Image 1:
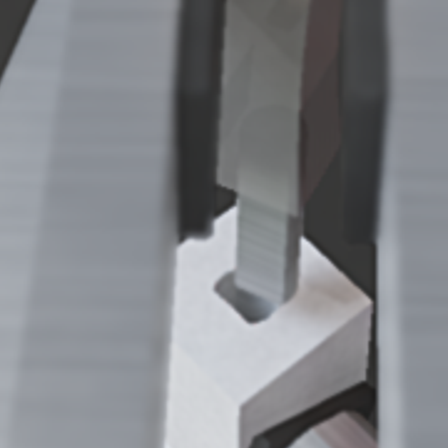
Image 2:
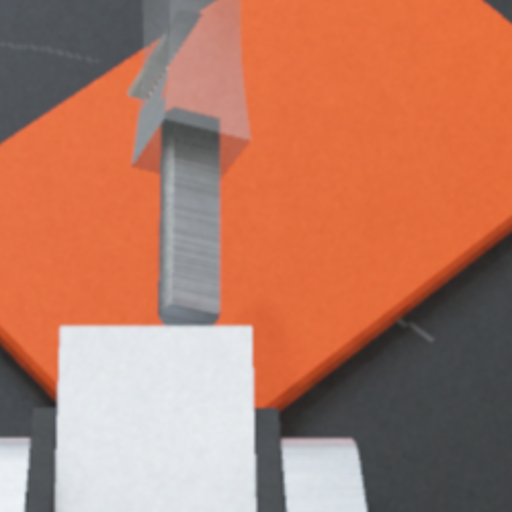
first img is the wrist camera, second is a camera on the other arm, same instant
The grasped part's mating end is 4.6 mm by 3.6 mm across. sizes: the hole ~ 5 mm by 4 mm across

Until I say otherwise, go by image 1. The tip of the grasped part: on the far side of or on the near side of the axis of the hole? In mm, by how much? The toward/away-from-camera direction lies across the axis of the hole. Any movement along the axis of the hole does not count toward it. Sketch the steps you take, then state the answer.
Image 1: tip at (266, 282), hole at (246, 294)
Image 2: tip at (189, 316), hole at (155, 372)
Let g be the gap along the axis, d the offset away from image 1's camera, and s the offset to the right in image 1
s ≈ 1.4 mm
In image 1 it looks 0.9 mm out along the axis: 0.56 g + 0.83 d - 0.01 s = 0.9
In image 2 it looks 4.1 mm out along the axis: 0.88 g - 0.33 d - 0.35 s = 4.1
Solving: g = 4.5 mm, d = -1.9 mm
So: near side, 1.9 mm
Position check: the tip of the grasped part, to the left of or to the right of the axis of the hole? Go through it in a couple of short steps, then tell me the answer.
Tip at (266, 282), hole at (246, 294)
Gap along the axis ≈ 4.5 mm
Pushed straight in, it lands at (265, 318)
Its miss has a component of 19.4 px right
Scale that way ≈ 13.55 px/mm
Offset = 19.4 / 13.55 = 1.4 mm
So: right
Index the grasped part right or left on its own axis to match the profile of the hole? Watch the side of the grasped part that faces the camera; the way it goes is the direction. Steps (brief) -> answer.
Across its tip, its midline runs from (238, 270) to (295, 295)
Matched to the hole, that would run from (245, 262) to (288, 303)
So it's rolled about 22° right
So: left
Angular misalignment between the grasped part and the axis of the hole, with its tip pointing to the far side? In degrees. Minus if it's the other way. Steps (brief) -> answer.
If it were straight, the grasped part would be seen about 35° from end-on
It's seen about 34° from end-on
Its tail end leans 35 - 34 = 1° to the near side, so its tip points to the far side
So: 1
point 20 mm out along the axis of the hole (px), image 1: (250, 124)
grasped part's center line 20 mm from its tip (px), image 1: (274, 108)
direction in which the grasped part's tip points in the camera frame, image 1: [-0.04, 0.73, 0.68]
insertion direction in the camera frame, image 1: [-0.03, 0.74, 0.68]
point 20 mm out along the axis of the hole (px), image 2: (156, 144)
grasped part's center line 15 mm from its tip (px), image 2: (190, 148)
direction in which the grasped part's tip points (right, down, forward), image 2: [-0.02, 0.90, -0.43]
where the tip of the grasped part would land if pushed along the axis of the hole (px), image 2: (189, 370)
